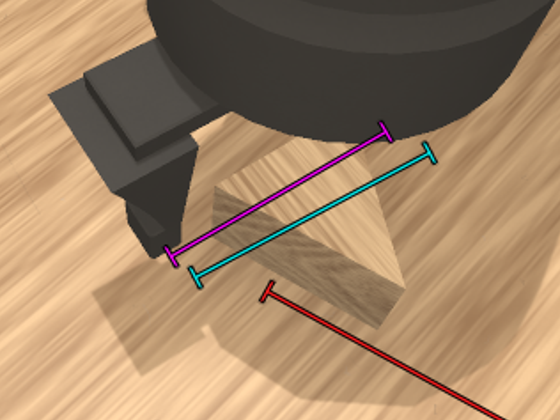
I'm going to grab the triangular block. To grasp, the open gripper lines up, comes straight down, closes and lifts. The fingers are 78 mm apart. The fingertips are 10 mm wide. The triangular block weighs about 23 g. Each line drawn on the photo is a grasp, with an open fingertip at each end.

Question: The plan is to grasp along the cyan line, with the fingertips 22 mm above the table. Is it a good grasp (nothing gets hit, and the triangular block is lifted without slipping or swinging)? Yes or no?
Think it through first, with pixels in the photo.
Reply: Open fingertips: [195, 277] and [429, 152]
Way in: clear.
The fingers overlap it by 11 mm from their tips.
Width at the pads: 34 mm
Once gripped, the pads press on it about 25° from head-on.
Weight: about 23 g
Center of mass: [313, 216], 1 mm horizontally from the middle of where it's gripped
The pads can hold that.
Answer: Yes
